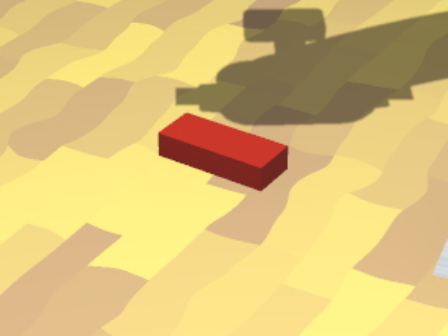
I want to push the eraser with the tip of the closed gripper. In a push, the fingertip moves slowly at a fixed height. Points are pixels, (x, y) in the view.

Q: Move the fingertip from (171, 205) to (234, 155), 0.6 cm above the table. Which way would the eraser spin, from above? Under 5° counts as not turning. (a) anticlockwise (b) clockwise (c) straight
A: a
